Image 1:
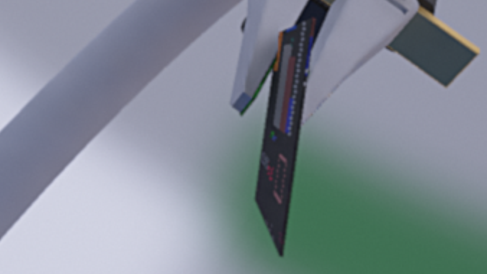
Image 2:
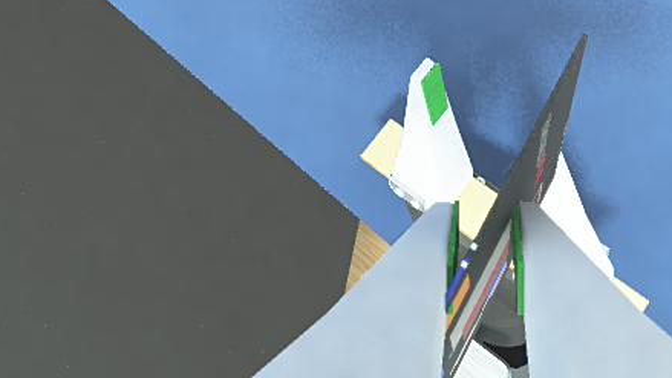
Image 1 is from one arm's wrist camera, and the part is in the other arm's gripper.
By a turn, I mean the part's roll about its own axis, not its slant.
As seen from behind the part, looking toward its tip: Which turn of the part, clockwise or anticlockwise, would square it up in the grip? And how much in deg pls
28° anticlockwise

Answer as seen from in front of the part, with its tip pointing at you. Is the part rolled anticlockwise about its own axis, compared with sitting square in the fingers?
yes
